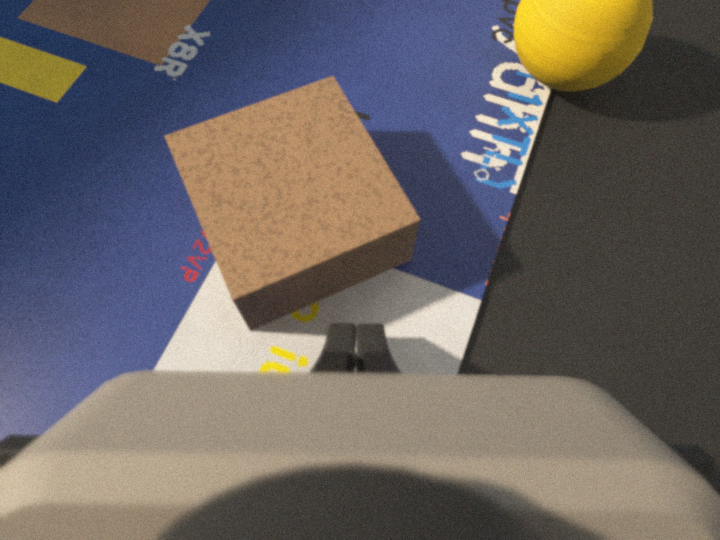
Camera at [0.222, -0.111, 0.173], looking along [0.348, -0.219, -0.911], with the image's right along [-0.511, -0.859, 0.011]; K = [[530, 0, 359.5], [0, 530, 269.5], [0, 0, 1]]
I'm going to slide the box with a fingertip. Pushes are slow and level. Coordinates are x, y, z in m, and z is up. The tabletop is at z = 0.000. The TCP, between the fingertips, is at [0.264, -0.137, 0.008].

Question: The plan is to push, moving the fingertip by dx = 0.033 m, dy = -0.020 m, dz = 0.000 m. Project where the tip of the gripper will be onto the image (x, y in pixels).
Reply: [356, 234]

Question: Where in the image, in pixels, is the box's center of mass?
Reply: [292, 200]

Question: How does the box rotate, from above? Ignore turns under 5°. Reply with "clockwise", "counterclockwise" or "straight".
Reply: counterclockwise
